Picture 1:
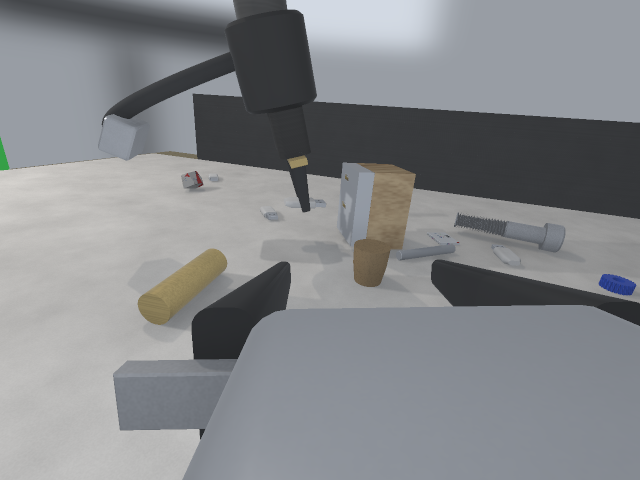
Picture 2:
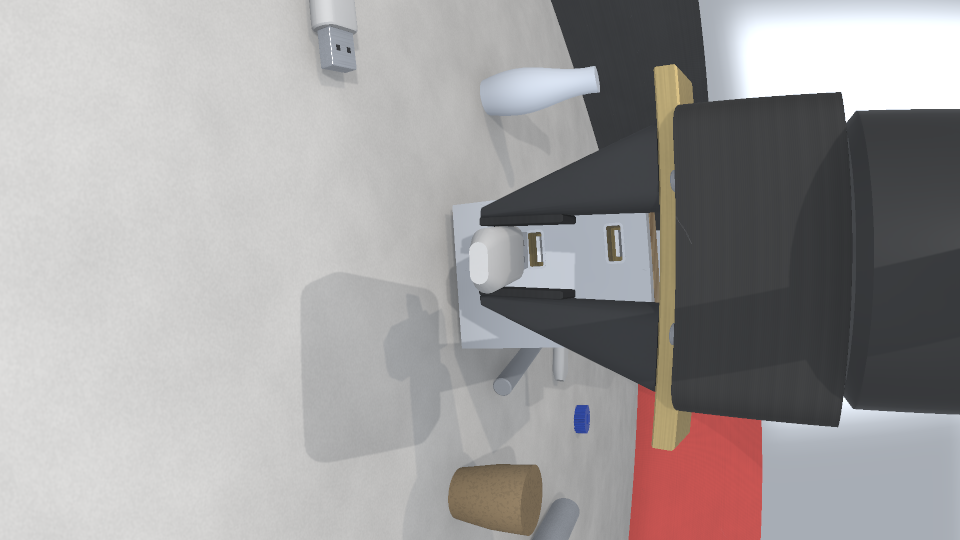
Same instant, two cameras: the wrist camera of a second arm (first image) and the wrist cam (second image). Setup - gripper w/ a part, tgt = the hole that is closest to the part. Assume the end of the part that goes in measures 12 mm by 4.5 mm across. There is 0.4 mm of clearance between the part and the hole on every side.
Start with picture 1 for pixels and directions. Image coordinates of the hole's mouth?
[344, 204]
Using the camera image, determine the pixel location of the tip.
[324, 203]
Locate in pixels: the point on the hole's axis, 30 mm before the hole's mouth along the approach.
[316, 204]
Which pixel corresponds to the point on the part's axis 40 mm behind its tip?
[287, 202]
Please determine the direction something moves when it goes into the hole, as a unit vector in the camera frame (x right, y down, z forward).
[0.98, -0.01, 0.21]
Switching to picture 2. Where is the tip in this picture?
[521, 249]
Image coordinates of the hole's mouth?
[535, 249]
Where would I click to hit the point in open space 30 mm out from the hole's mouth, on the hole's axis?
[509, 248]
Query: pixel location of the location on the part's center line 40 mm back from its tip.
[482, 262]
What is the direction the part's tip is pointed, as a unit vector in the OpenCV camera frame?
[0.33, -0.12, 0.94]
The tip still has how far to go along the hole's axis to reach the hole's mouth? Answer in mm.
22 mm
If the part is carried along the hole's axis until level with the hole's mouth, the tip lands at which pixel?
[539, 250]
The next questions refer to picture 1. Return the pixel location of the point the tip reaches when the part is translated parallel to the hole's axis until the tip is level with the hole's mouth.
[344, 203]
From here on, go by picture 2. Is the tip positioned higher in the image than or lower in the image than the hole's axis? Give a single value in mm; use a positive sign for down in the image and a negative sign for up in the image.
0
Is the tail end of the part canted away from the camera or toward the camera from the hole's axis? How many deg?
Toward, 3 degrees
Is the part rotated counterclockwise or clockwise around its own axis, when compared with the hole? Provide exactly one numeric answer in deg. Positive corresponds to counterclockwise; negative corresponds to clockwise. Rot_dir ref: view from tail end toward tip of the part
-4
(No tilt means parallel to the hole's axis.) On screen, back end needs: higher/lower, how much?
Higher, 5°
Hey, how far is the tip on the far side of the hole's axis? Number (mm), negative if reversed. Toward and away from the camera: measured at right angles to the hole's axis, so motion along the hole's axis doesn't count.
-1
